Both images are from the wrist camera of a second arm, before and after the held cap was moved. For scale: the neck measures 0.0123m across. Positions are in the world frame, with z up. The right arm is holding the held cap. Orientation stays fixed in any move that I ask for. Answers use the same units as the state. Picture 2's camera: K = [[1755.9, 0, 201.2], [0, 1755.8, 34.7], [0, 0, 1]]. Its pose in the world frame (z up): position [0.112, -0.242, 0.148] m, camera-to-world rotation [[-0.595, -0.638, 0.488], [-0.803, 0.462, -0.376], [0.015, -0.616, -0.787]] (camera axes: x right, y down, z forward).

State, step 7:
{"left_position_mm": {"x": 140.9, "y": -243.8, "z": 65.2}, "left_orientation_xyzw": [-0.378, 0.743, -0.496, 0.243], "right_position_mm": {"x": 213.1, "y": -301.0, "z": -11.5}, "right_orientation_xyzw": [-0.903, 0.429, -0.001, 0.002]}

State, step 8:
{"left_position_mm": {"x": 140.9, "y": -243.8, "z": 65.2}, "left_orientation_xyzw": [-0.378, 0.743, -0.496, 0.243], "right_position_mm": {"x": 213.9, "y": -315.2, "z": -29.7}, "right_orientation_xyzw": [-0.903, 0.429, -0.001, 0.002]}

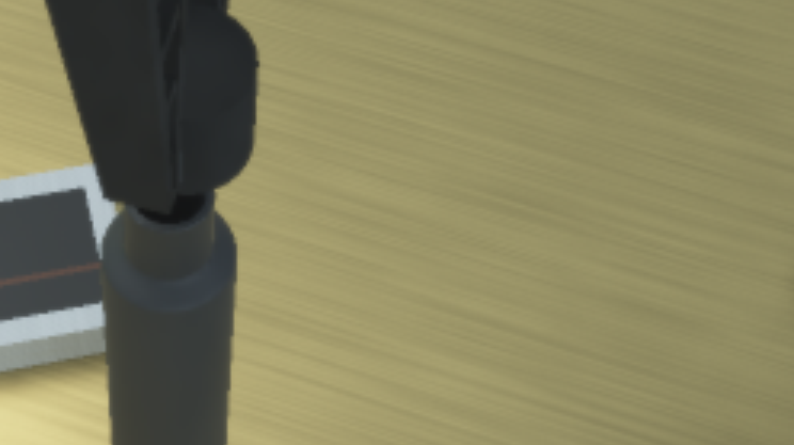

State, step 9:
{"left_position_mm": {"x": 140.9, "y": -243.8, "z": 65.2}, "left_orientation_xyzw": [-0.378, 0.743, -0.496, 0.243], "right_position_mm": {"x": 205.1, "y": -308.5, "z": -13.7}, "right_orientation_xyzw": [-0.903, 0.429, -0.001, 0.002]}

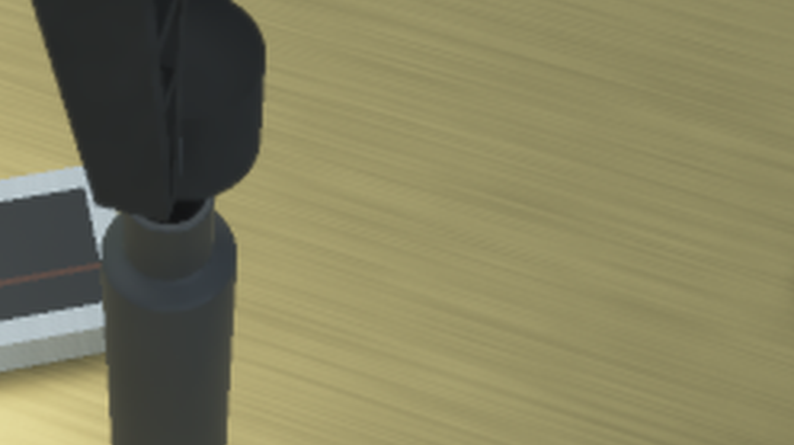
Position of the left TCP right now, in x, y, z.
{"x": 140.9, "y": -243.8, "z": 65.2}
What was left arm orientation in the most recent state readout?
[-0.378, 0.743, -0.496, 0.243]
